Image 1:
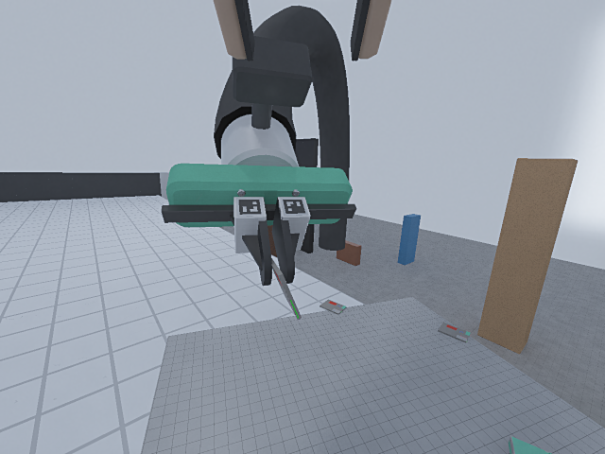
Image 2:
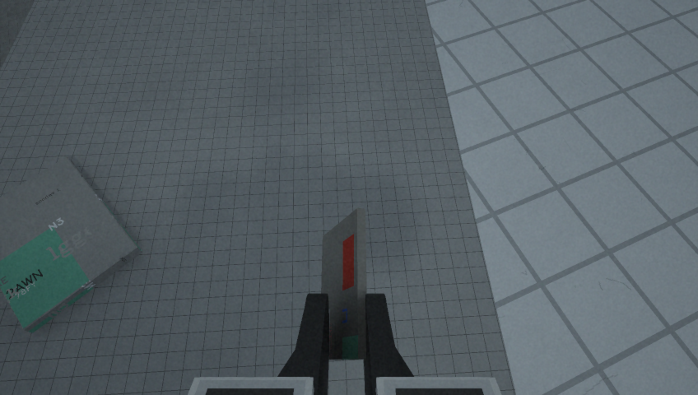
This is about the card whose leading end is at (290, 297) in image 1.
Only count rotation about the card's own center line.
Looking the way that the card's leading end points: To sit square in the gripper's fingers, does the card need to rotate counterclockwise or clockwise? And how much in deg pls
counterclockwise, 22°
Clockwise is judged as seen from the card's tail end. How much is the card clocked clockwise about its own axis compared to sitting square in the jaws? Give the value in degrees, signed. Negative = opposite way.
22
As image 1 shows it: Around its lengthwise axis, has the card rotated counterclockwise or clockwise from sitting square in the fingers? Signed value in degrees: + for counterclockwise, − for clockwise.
22
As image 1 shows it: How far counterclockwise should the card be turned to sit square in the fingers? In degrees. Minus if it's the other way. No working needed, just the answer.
-22
